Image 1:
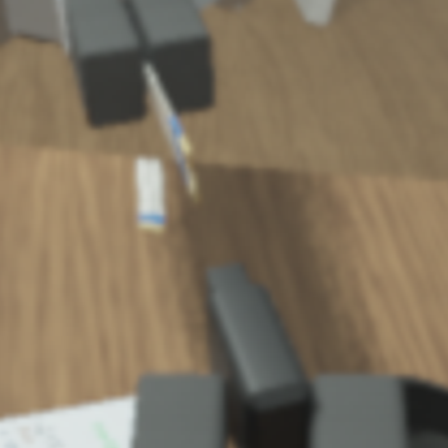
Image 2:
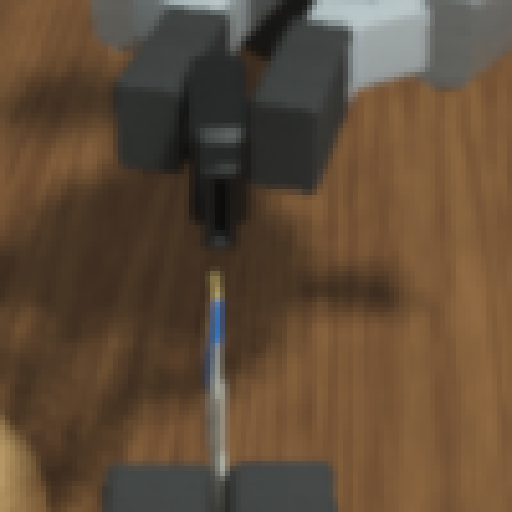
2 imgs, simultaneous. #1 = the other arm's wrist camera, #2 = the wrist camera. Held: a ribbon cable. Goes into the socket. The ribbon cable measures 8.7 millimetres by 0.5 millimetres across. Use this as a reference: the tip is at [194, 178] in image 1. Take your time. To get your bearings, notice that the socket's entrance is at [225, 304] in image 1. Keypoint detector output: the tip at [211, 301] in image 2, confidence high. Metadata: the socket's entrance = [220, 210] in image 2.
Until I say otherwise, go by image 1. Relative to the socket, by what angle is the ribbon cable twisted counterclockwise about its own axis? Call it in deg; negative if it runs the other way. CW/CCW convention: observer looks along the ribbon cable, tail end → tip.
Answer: -7
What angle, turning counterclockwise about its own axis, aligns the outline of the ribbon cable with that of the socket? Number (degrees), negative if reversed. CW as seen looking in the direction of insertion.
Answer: 7
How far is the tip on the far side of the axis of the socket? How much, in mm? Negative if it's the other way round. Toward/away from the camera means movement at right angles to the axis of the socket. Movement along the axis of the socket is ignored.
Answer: -4.2
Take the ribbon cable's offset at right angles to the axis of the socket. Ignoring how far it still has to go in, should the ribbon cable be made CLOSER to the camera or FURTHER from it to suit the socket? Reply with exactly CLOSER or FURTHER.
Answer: FURTHER
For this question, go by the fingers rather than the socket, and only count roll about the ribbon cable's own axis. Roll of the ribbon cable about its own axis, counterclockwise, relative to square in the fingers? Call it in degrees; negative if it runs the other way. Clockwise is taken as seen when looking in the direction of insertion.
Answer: -7
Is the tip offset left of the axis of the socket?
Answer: No
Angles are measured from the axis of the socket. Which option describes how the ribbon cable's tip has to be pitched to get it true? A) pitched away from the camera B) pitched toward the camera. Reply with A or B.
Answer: A
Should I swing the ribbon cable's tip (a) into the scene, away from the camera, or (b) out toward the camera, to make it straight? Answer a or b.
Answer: a
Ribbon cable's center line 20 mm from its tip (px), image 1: [162, 110]
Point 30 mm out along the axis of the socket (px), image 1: [173, 171]
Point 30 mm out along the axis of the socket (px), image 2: [223, 393]
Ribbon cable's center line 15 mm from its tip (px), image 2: [214, 409]
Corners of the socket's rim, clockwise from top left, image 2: [214, 180], [225, 180], [225, 240], [215, 240]
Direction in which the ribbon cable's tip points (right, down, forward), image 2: [0.01, -0.61, 0.79]
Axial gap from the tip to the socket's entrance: 20.8 mm
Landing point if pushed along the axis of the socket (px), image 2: [209, 181]
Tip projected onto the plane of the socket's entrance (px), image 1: [233, 273]
